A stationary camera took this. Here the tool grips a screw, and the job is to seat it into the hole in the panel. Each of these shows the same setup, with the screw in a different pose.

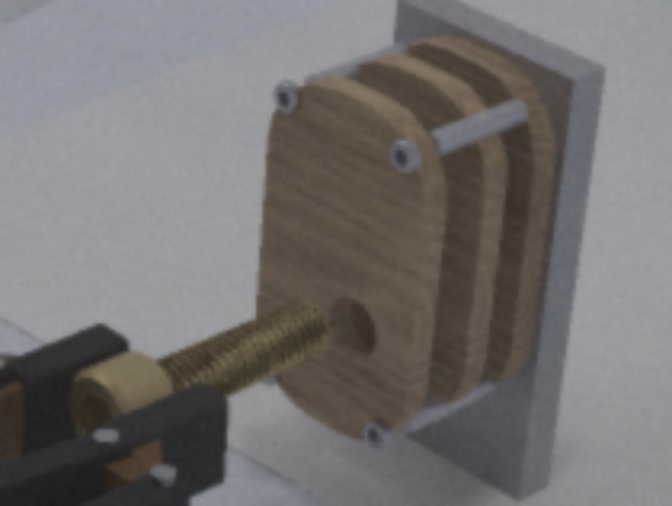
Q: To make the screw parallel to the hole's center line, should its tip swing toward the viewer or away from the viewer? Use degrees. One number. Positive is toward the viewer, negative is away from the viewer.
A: 0
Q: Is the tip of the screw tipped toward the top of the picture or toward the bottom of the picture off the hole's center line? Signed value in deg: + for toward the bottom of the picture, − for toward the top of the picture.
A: 0
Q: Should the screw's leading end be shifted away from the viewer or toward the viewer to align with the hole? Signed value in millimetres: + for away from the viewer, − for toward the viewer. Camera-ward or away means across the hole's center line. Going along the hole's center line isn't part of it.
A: -3.8
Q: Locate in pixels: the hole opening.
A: (352, 328)
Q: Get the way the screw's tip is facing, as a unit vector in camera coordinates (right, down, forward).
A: [0.76, -0.36, 0.54]

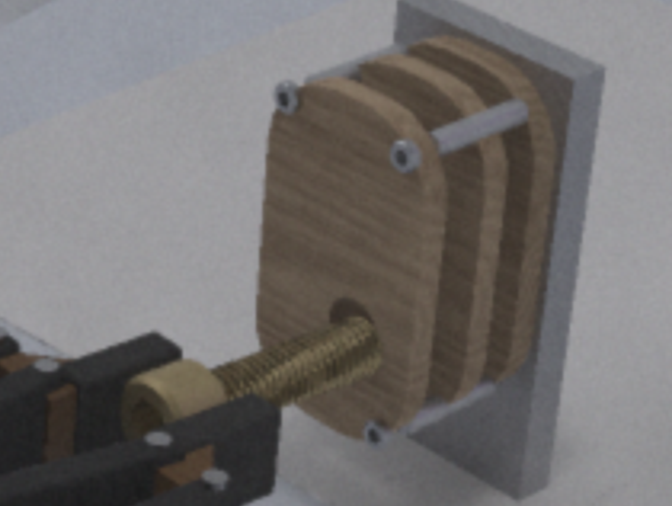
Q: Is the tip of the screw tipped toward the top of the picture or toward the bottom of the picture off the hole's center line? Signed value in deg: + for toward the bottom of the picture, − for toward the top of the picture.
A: 3
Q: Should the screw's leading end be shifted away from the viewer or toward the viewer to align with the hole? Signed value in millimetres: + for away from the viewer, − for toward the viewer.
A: 1.2
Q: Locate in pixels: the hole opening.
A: (352, 328)
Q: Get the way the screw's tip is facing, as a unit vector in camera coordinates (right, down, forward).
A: [0.78, -0.31, 0.55]

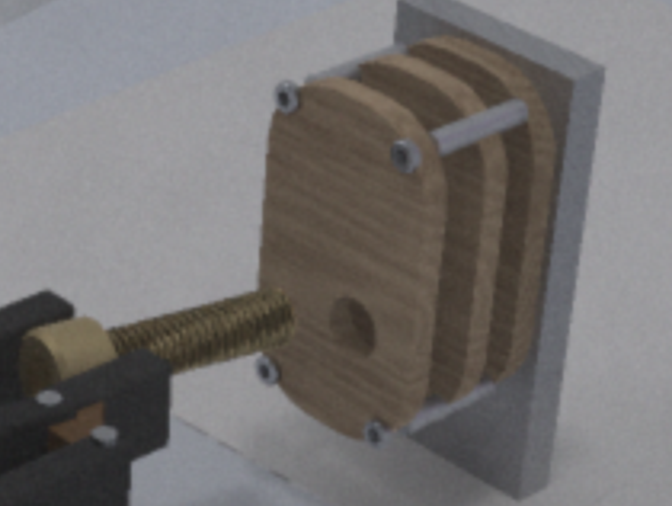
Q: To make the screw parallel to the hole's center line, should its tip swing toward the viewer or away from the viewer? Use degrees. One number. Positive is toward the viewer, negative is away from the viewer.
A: -6
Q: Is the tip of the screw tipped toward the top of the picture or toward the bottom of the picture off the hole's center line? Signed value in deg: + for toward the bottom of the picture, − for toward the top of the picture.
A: 7
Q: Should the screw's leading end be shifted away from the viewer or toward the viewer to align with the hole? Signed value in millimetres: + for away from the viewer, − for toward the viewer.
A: -8.9
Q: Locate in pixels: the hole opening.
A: (352, 328)
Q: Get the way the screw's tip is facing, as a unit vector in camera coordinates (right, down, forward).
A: [0.85, -0.26, 0.45]
